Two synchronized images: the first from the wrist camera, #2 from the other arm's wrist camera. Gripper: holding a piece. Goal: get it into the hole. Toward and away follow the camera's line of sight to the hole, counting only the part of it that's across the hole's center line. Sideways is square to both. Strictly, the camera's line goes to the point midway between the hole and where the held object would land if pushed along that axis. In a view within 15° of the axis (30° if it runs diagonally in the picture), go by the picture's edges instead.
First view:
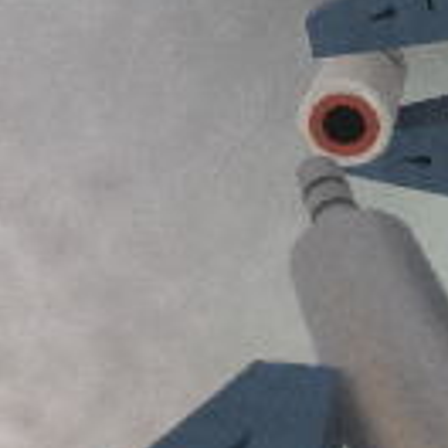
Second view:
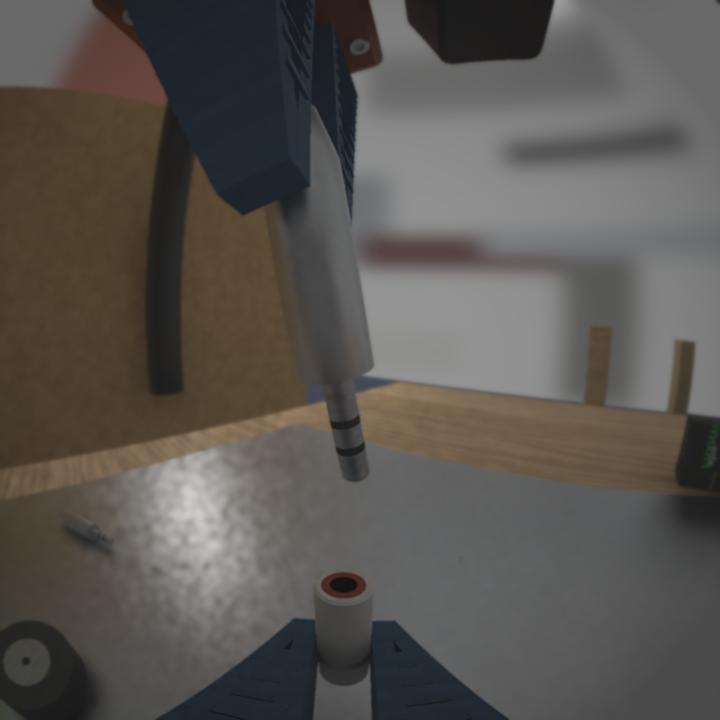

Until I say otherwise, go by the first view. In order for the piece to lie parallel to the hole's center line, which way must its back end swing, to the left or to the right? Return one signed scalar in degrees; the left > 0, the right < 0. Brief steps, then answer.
Tip at [317, 171]
30 mm back along its center line: [419, 406]
If it were straight, that would be at [236, 352]
The difference has a component of 192.5 px to the right
At about 19.78 px/mm, that's 192.5 / 19.78 = 9.7 mm
Its back end leans asin(9.7 / 30) = 19° that way, so its tip points to the left
=> +19

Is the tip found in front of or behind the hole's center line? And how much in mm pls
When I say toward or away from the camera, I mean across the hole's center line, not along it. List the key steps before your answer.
The first view: tip at [317, 171], hole at [344, 125]
The second view: tip at [356, 476], hole at [343, 584]
Let g be the gap along the axis, d the offset away from the first view's camera, and s the offset to the right in the first view
s ≈ -0.5 mm
In the first view it looks 4.2 mm out along the axis: 0.32 g + 0.95 d + 0.01 s = 4.2
In the second view it looks 13.5 mm out along the axis: 0.78 g + 0.36 d - 0.52 s = 13.5
Solving: g = 17.7 mm, d = -1.5 mm
=> in front, 1.5 mm

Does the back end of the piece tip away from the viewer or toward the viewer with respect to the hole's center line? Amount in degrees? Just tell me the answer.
0 degrees

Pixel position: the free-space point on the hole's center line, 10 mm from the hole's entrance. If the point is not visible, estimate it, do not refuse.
[330, 158]

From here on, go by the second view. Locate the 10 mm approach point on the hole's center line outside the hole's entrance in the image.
[343, 528]

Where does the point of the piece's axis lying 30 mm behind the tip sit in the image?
[308, 223]

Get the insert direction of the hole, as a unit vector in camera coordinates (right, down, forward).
[-0.02, 1.00, -0.02]

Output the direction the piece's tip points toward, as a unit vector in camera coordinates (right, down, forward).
[0.16, 0.95, 0.25]

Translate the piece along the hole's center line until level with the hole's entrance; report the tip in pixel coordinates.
[354, 586]

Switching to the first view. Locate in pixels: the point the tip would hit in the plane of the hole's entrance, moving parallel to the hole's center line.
[344, 109]

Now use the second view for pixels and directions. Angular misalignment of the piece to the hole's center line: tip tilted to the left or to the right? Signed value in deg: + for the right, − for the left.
+11
